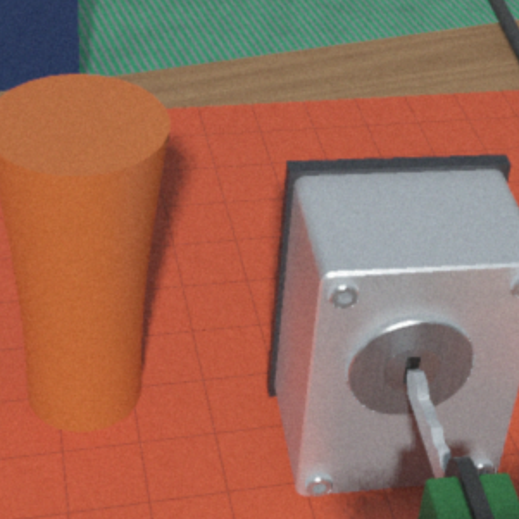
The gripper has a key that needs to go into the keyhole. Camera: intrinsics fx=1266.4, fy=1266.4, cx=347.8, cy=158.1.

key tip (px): [412, 373]
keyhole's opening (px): [411, 370]
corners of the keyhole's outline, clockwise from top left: [407, 357], [421, 356], [416, 382], [402, 383]
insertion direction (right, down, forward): [-0.19, -0.58, 0.79]
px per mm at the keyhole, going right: 4.2
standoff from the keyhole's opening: 1.5 mm
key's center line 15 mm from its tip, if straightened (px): [428, 420]
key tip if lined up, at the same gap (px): [413, 374]
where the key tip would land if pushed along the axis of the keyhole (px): [411, 368]
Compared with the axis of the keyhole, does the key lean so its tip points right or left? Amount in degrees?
0 degrees
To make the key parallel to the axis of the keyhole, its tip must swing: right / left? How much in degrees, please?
0 degrees
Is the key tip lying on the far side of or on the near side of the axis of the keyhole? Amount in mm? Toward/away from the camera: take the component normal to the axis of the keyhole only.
0.6 mm to the near side
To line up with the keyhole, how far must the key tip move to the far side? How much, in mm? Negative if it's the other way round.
0.6
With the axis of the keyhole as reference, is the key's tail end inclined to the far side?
yes
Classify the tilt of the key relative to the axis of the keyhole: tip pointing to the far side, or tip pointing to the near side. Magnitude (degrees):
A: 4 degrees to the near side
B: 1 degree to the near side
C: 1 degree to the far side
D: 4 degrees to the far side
A
